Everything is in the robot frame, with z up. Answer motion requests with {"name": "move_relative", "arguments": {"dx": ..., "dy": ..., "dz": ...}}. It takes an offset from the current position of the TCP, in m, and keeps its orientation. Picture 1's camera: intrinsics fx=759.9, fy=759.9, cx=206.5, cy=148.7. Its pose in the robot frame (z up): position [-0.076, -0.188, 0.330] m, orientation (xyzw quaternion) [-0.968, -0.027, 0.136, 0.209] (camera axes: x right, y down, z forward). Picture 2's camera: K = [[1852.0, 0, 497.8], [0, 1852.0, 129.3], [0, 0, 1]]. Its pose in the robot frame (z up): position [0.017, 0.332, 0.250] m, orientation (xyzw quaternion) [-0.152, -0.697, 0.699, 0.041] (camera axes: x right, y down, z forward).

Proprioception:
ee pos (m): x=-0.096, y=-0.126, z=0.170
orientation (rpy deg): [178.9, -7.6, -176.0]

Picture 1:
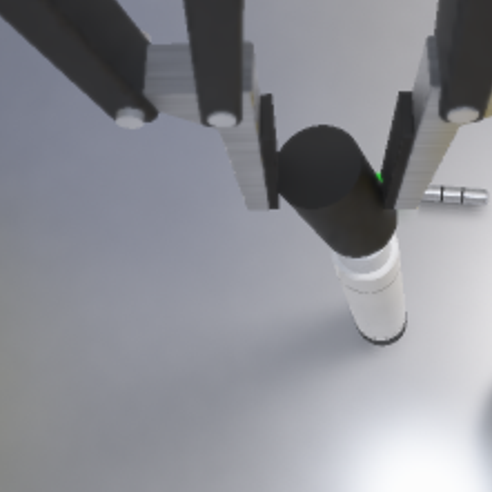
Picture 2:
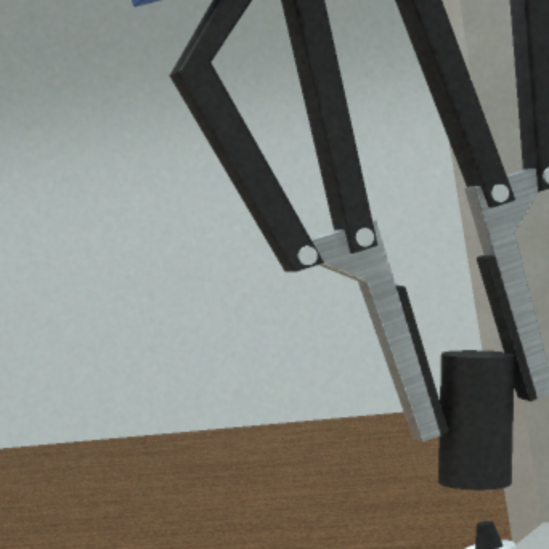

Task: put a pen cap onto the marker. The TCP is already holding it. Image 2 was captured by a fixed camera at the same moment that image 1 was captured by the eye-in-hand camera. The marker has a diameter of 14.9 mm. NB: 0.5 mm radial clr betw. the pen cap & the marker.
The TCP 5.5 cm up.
{"name": "move_relative", "arguments": {"dx": 0.000, "dy": 0.000, "dz": 0.055}}

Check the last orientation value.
[178.9, -7.6, -176.0]

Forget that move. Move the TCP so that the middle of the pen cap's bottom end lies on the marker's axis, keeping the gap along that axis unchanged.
{"name": "move_relative", "arguments": {"dx": -0.001, "dy": 0.001, "dz": 0.000}}
